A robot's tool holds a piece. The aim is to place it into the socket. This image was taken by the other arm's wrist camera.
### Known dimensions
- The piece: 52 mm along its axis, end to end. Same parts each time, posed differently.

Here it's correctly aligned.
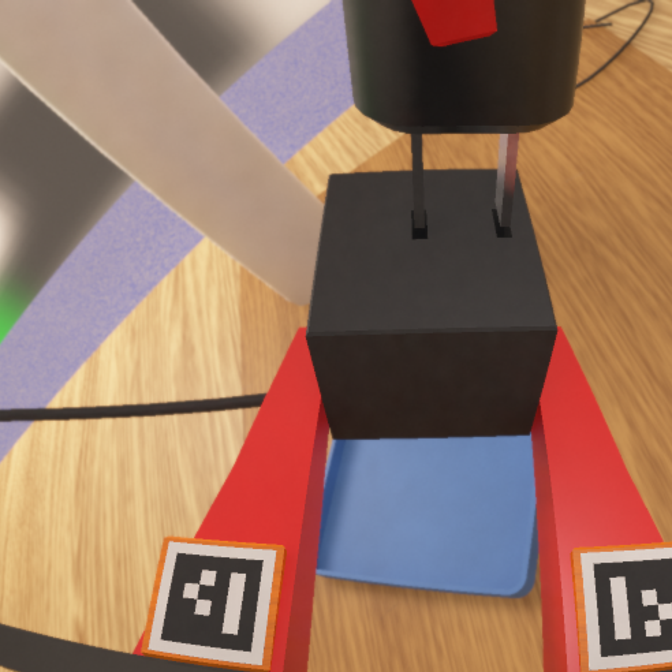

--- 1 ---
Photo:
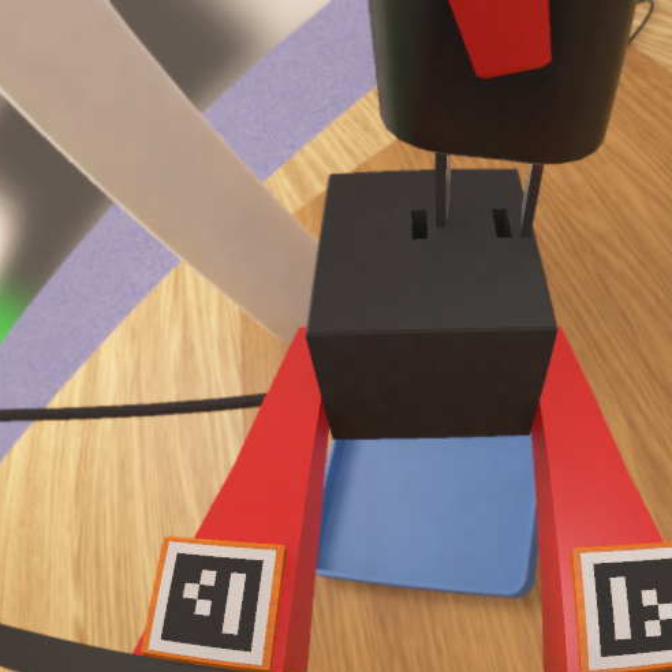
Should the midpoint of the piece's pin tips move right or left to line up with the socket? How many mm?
4 mm left
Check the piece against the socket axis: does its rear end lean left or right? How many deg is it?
1° right
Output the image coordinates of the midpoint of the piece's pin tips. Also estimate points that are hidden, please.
(484, 218)

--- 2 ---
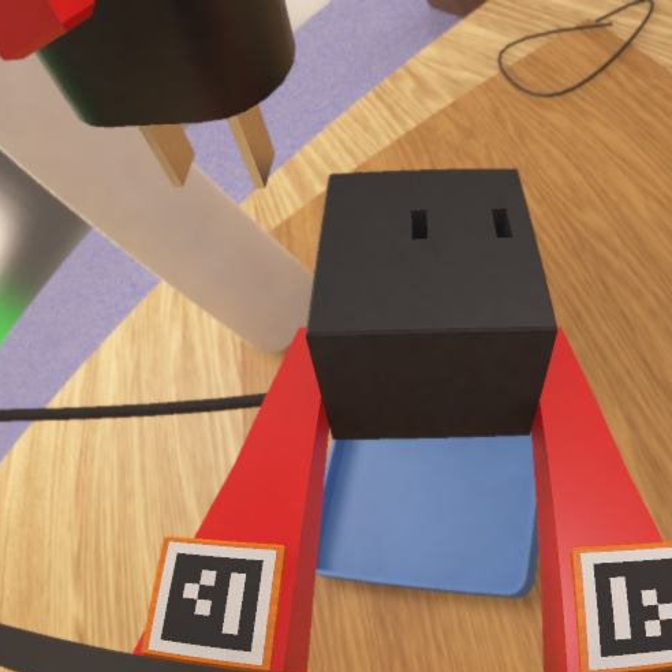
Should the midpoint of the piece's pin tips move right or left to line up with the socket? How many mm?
34 mm right
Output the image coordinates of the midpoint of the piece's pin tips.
(224, 171)

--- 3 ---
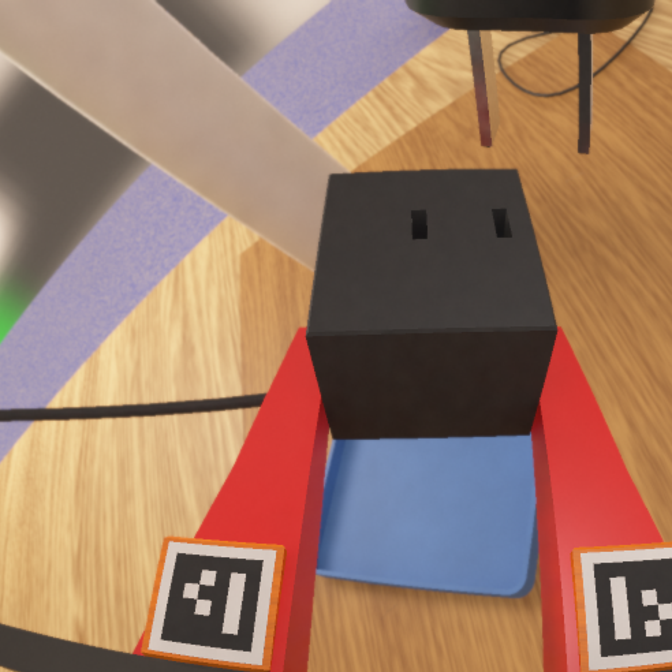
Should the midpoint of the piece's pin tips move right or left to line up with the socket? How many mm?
10 mm left
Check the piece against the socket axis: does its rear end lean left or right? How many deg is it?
7° left
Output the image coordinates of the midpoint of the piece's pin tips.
(537, 139)

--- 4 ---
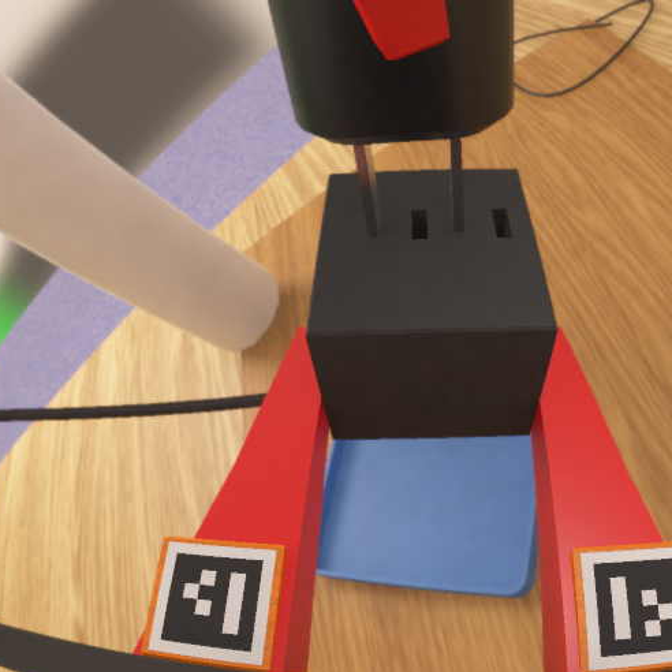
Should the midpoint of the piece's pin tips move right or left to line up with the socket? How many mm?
7 mm right
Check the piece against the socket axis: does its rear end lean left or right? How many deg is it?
3° left
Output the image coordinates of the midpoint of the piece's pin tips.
(416, 222)

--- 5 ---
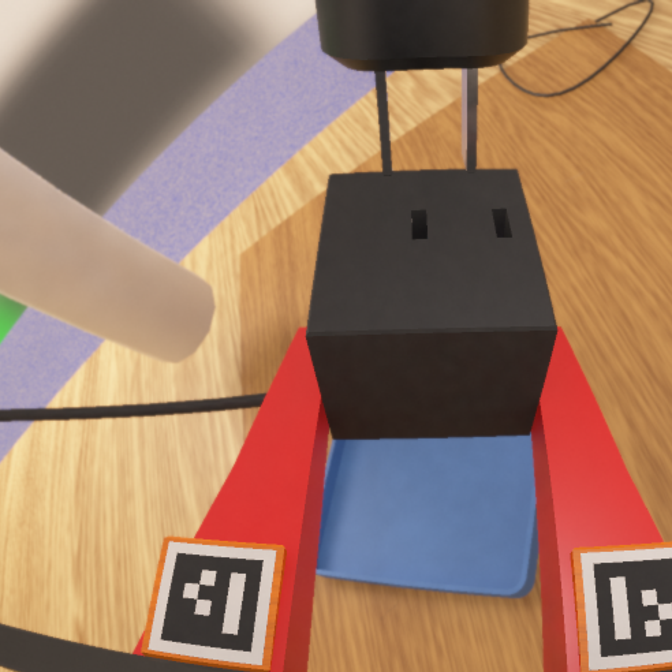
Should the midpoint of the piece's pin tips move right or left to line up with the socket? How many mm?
5 mm right
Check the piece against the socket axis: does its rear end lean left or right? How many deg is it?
0°
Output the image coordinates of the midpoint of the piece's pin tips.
(428, 165)

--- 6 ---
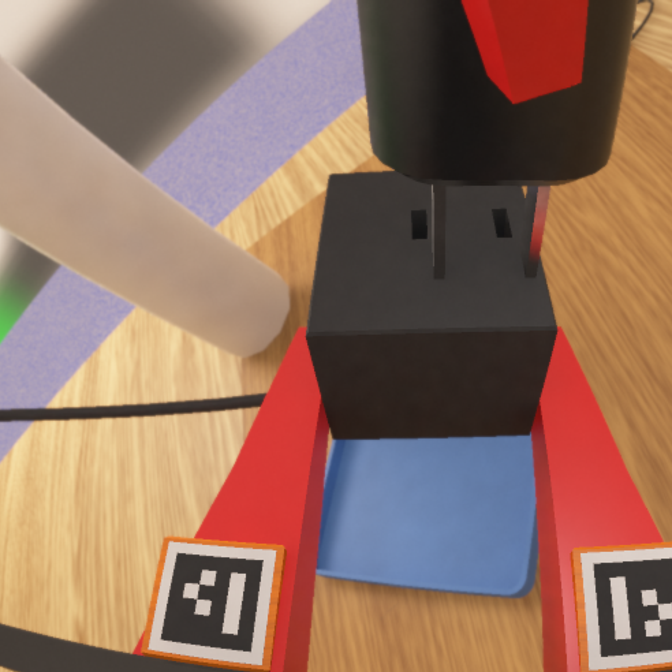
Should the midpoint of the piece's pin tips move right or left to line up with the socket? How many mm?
4 mm left
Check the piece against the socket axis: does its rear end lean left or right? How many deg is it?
0°
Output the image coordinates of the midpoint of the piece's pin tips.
(483, 264)

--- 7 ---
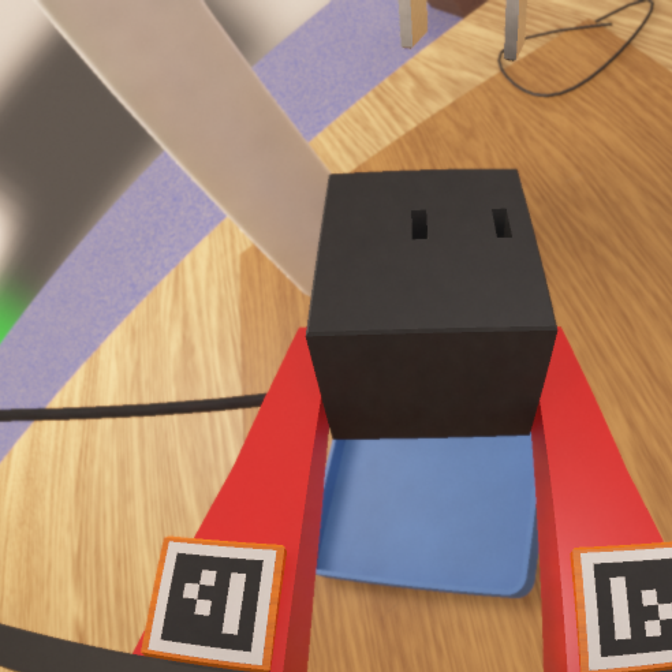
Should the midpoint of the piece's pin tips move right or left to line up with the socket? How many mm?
0 mm
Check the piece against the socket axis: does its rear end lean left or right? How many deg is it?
0°
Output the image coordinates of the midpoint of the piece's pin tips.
(463, 46)
